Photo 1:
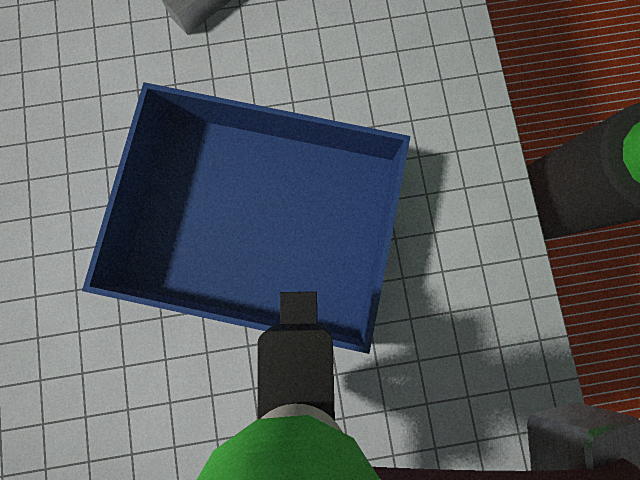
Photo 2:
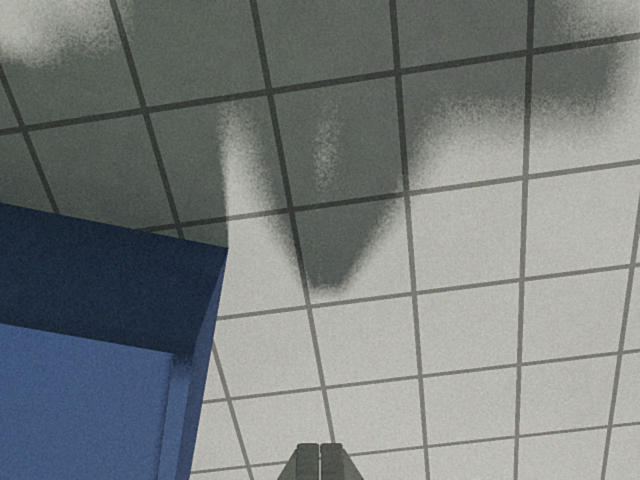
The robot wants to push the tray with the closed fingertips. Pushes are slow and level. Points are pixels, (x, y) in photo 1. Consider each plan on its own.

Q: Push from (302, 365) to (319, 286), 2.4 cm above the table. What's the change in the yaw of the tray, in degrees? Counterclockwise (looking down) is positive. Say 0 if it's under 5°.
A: 17

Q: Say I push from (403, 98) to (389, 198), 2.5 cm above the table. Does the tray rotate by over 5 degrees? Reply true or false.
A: true

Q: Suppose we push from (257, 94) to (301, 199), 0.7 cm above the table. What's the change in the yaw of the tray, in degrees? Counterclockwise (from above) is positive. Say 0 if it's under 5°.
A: -19

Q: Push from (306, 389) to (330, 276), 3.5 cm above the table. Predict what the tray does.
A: It slides, and turns counterclockwise by about 20° (seen from above).

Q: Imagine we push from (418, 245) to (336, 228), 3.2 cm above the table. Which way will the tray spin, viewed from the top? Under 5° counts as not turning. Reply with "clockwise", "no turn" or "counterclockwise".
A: no turn

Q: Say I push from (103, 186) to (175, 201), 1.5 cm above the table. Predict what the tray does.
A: It slides along with almost no turn.

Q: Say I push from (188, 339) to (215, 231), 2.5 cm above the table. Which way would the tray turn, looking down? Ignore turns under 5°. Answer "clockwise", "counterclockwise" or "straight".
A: clockwise
